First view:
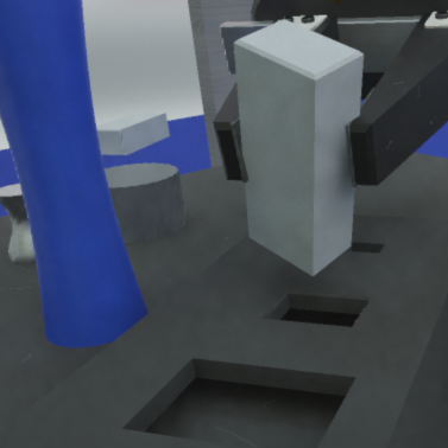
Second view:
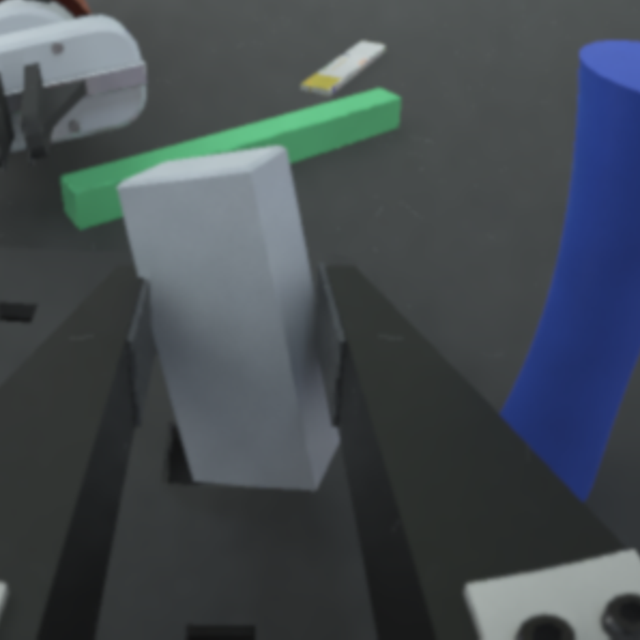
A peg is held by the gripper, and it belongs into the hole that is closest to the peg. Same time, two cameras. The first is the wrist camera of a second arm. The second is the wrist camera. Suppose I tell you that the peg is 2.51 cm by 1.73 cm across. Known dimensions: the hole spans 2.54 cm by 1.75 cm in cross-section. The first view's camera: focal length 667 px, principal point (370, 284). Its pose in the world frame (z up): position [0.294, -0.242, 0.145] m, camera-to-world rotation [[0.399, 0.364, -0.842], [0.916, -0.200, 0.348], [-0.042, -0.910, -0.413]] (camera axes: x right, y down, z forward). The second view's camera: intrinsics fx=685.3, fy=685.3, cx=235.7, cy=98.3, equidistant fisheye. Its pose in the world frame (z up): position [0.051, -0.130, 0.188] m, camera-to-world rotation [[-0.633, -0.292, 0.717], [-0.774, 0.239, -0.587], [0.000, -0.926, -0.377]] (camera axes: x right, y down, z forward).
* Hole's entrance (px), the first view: (317, 307)
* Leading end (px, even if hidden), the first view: (300, 243)
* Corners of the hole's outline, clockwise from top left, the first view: (288, 291), (368, 298), (351, 325), (264, 317)
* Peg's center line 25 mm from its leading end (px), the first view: (299, 175)
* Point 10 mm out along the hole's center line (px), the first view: (315, 275)
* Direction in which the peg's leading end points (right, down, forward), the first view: [-0.07, 0.70, 0.71]
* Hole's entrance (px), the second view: (223, 453)
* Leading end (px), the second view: (269, 463)
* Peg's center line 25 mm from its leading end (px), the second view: (244, 356)
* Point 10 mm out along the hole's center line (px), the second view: (222, 426)
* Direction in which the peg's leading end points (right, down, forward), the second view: [0.20, 0.98, 0.06]
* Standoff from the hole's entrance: 13.9 mm
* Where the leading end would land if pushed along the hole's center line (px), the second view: (267, 501)
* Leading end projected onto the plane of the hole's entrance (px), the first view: (304, 285)
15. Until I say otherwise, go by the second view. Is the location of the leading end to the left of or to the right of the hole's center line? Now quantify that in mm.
9.7 mm right
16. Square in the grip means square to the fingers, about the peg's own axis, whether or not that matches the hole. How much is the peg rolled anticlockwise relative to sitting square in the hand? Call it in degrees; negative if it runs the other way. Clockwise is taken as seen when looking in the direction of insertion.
-23
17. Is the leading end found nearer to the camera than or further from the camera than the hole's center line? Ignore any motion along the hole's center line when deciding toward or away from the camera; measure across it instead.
Nearer
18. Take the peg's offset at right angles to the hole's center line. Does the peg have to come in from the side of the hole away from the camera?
No
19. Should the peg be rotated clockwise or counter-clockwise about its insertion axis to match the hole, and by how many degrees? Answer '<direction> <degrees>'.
counter-clockwise 21
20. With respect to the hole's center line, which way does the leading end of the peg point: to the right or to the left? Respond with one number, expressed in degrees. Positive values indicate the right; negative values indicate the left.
12
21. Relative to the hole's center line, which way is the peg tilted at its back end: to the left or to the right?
Left
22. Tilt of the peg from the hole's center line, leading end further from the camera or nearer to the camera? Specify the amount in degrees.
18° nearer
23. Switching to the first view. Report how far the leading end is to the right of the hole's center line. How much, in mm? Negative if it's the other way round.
-3.5
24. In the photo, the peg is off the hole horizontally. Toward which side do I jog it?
The right side
